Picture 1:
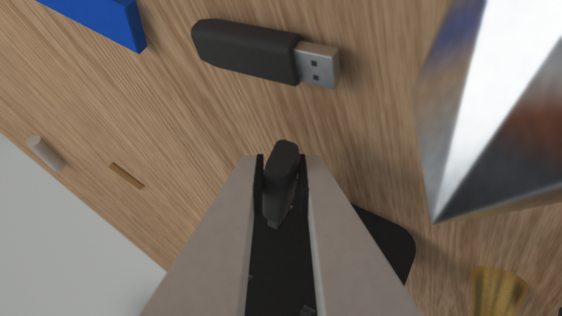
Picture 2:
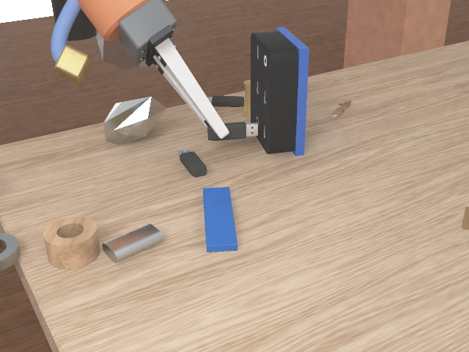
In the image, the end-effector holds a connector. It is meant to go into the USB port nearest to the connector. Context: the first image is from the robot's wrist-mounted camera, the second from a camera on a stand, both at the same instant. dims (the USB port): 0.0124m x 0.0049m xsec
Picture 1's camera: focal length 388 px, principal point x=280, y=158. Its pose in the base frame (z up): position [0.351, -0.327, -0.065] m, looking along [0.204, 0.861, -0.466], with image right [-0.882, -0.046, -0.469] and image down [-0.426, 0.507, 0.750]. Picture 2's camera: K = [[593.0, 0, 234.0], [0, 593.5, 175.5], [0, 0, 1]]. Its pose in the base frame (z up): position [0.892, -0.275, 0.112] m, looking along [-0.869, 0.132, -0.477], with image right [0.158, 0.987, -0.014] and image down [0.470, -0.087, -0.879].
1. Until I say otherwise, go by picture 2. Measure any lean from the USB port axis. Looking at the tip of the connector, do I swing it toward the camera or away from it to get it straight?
Away
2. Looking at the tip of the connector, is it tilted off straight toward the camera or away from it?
Toward
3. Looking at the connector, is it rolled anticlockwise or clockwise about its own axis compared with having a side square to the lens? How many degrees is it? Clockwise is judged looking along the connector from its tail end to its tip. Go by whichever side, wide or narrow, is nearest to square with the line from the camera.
Can't tell exactly from this view: somewhere between 37° clockwise and 1° anticlockwise. I'd look again from closer, or from another side.
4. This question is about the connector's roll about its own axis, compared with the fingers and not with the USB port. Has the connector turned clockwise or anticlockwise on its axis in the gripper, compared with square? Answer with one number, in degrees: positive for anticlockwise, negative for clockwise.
-21
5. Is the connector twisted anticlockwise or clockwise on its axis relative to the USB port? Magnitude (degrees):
Anticlockwise, 7°
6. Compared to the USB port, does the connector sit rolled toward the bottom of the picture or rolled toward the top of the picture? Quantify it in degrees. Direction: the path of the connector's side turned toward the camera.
Up, 7°
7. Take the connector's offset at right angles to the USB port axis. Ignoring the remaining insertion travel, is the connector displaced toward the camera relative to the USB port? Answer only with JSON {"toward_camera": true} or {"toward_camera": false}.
{"toward_camera": true}
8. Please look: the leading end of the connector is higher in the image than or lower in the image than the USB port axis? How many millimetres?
Higher, 3 mm
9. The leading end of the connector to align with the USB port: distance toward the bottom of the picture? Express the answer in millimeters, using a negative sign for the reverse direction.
+3
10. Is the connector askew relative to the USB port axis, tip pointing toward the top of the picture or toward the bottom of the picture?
Down
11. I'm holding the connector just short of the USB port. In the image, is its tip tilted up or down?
Down
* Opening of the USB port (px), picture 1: x=281, y=215
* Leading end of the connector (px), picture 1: x=277, y=215
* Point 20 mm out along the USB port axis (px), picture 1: x=281, y=194
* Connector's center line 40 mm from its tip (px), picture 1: x=281, y=170
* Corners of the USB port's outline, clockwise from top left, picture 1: x=283, y=201, x=292, y=206, x=279, y=229, x=269, y=224
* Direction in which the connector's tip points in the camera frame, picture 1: [-0.04, 0.51, 0.86]
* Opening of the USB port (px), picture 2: x=264, y=131
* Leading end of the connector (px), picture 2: x=257, y=129
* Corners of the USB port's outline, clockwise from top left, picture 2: x=264, y=125, x=265, y=127, x=265, y=138, x=263, y=136
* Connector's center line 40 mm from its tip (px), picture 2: x=216, y=132
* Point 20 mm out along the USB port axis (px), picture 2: x=244, y=133
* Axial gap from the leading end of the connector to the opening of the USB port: 7 mm
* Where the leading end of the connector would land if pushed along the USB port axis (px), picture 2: x=264, y=128
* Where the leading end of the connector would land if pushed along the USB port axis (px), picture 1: x=278, y=221
